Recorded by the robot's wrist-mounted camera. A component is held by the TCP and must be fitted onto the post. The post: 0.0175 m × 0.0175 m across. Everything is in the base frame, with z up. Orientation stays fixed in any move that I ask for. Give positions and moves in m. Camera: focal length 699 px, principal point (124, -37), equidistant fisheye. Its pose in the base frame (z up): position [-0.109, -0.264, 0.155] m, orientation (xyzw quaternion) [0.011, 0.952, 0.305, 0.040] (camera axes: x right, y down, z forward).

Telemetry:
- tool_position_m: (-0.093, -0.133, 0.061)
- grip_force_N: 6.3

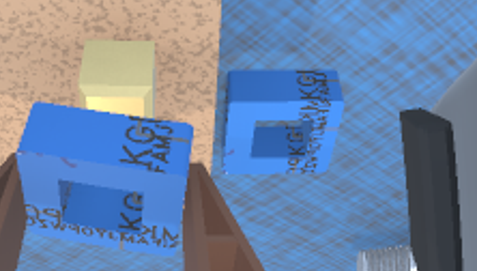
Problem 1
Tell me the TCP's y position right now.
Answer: -0.133 m
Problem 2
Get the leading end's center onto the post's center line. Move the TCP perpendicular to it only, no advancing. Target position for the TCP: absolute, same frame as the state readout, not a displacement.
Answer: (-0.093, -0.134, 0.061)
